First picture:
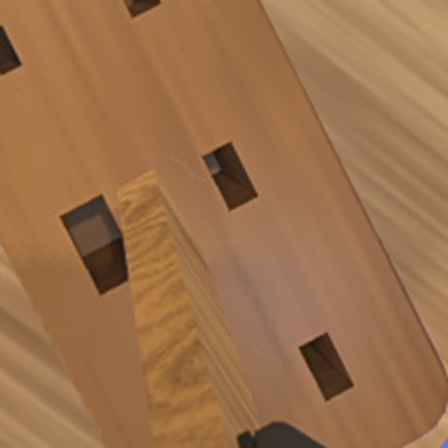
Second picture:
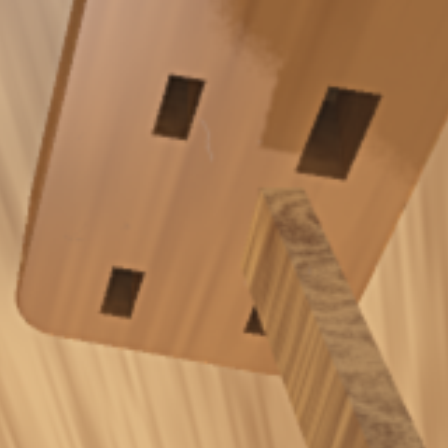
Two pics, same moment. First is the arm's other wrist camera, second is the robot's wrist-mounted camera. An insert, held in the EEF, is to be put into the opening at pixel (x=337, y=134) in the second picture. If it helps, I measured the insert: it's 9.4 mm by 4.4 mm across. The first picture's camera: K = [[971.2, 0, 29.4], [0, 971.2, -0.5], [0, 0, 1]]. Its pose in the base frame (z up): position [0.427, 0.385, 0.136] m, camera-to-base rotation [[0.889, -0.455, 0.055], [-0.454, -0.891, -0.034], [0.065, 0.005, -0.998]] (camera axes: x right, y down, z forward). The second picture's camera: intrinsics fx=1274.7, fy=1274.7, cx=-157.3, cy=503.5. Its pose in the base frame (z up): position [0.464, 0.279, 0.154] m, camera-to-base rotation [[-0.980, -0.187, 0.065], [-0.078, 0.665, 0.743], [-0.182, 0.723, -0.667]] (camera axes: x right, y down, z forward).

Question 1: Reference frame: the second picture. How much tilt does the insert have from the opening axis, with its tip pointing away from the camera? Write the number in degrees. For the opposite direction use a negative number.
0

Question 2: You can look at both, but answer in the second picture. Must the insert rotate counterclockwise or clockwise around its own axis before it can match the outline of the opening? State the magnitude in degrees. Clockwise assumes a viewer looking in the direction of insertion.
clockwise, 5 degrees

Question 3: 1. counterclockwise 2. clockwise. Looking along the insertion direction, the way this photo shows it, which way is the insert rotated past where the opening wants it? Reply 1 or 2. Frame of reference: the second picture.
1

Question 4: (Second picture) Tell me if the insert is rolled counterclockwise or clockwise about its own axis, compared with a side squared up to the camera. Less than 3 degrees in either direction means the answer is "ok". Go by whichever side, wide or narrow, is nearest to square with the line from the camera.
clockwise

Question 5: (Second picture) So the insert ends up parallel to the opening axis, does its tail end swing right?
no

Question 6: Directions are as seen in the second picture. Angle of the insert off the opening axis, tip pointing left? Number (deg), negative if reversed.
10

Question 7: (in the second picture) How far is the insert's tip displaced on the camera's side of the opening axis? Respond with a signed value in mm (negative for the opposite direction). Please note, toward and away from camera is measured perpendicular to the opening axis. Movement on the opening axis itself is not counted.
-1

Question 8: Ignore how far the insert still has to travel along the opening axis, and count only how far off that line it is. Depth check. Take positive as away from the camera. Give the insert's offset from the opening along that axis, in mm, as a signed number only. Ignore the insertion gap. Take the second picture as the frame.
+1

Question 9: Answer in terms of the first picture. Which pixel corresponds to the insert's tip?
[158, 216]

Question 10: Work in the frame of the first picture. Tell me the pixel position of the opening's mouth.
[101, 244]

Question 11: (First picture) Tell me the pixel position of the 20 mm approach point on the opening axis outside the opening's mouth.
[129, 297]

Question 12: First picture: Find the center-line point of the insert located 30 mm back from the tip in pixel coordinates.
[195, 365]

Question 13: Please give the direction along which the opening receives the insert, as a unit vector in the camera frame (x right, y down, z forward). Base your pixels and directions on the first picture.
[-0.07, -0.01, 1.00]

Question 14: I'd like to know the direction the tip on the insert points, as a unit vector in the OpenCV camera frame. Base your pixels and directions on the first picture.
[0.04, -0.14, 0.99]

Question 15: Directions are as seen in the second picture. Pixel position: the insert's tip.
[271, 227]

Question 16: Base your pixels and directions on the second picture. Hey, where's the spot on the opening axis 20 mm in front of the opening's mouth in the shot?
[352, 241]

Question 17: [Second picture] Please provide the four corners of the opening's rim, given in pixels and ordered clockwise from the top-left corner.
[328, 85], [382, 94], [345, 180], [294, 172]

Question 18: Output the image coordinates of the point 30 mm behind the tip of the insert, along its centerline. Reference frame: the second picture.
[346, 410]

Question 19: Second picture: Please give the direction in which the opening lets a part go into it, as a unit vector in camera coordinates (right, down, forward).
[0.18, -0.72, 0.67]

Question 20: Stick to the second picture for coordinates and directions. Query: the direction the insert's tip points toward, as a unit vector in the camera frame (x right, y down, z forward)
[0.02, -0.69, 0.72]

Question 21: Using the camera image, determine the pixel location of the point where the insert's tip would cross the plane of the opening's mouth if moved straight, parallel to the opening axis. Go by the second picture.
[265, 155]

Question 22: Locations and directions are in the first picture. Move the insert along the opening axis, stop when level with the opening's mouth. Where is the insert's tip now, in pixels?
[135, 190]
